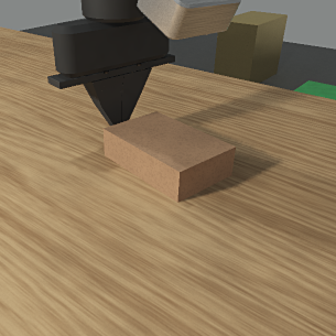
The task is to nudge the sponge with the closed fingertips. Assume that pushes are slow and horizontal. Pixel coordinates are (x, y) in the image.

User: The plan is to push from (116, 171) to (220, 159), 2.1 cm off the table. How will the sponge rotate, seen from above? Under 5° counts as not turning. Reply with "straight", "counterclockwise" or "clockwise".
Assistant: counterclockwise

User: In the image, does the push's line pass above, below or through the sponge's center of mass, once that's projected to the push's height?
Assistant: Below it

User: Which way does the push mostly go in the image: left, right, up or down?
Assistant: right
